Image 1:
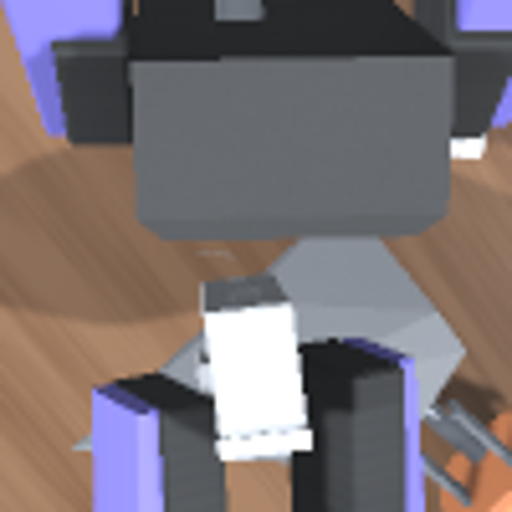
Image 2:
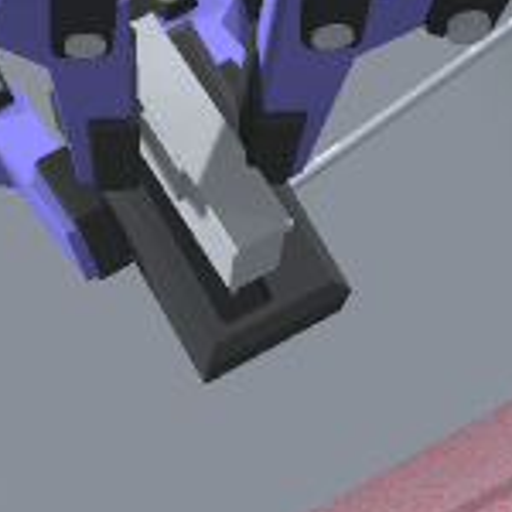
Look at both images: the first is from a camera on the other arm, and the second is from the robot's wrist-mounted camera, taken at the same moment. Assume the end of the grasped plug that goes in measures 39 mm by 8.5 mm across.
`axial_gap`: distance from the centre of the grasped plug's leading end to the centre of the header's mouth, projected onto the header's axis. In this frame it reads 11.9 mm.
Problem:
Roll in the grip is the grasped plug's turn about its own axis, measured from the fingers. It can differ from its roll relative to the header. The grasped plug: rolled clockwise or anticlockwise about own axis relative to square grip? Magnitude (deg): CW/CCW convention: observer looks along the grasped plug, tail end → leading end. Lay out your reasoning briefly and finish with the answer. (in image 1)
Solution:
Across its leading end, its midline runs from [201, 296] to [282, 285]
Square in the fingers, that would run from [206, 297] to [277, 284]
So it's rolled about 26° anticlockwise
Answer: Anticlockwise, 26 degrees
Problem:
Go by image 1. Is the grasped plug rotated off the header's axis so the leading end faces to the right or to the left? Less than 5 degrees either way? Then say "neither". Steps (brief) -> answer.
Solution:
Leading end at [241, 290]
10 mm back along its center line: [253, 384]
If it were straight, that would be at [242, 381]
The difference has a component of 11.2 px to the right
At about 9.38 px/mm, that's 11.2 / 9.38 = 1.2 mm
Its tail end leans asin(1.2 / 10) = 7° that way, so its leading end points to the left
Answer: Left
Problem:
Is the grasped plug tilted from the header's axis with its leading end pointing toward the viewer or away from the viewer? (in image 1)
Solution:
Away
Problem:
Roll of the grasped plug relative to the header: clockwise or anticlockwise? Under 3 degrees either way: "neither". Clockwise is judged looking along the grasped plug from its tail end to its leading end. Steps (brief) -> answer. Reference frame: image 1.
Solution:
Across its leading end, its midline runs from [201, 296] to [282, 285]
Matched to the header, that would run from [201, 296] to [282, 285]
So it's rolled about 0°
Answer: neither
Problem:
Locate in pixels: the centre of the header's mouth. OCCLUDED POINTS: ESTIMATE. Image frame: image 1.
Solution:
[240, 177]
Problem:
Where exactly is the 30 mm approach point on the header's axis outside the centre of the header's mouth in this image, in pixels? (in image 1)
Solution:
[242, 451]
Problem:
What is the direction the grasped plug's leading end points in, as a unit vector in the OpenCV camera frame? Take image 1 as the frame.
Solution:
[-0.13, -0.97, -0.19]
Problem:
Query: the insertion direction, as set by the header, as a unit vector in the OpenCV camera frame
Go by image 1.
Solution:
[-0.02, -0.93, -0.36]
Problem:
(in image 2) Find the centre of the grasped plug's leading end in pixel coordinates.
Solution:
[190, 181]
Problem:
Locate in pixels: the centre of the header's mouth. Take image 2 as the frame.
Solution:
[189, 209]
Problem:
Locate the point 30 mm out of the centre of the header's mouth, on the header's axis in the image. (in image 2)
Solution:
[193, 136]
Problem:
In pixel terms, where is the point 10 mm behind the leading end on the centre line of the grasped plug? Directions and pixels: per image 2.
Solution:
[192, 143]
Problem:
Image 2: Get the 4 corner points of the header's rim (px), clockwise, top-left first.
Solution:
[106, 121], [155, 95], [274, 299], [224, 326]
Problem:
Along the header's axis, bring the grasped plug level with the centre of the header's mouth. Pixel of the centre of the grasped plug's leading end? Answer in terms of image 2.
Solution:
[188, 207]
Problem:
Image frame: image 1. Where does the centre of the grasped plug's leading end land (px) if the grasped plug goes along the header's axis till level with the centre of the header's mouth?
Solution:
[241, 178]
